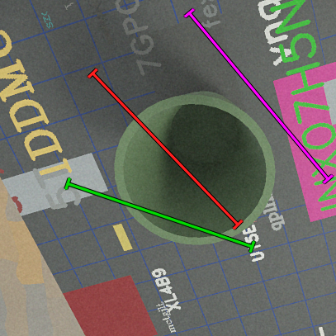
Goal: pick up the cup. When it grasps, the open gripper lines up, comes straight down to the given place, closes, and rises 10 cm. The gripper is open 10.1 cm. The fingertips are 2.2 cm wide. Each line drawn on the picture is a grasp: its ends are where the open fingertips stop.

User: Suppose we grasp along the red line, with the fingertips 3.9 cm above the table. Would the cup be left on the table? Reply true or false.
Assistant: false
